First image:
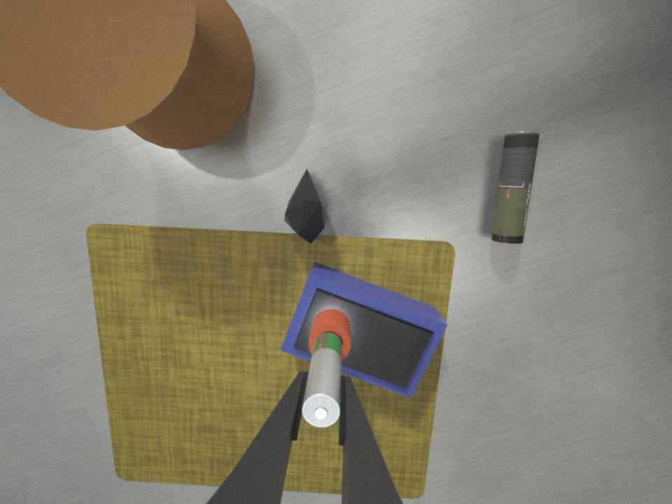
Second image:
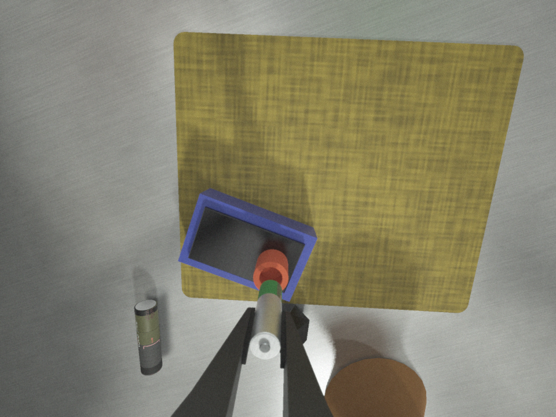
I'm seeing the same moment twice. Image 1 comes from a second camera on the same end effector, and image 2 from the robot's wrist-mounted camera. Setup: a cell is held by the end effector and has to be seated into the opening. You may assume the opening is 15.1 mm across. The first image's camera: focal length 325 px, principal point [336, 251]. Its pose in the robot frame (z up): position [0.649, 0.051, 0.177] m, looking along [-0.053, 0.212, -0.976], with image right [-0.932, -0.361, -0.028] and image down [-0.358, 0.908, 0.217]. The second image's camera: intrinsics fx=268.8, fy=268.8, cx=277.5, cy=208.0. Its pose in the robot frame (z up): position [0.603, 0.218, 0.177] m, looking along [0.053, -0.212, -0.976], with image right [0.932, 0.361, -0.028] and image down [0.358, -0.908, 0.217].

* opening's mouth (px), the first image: [329, 344]
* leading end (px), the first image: [327, 344]
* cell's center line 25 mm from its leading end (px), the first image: [325, 372]
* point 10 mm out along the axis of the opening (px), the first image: [328, 353]
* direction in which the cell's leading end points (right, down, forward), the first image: [0.03, -0.22, 0.98]
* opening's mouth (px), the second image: [270, 278]
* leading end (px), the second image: [270, 289]
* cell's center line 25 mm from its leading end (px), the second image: [268, 313]
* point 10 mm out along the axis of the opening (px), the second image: [269, 285]
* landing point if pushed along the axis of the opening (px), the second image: [271, 283]
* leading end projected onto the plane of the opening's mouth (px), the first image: [328, 337]
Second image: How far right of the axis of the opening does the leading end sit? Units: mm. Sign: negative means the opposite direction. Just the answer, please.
1
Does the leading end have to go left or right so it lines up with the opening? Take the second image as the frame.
left
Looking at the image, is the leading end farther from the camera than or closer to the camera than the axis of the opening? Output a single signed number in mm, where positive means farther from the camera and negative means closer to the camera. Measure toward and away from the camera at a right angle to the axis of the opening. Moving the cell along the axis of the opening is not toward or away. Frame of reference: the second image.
4
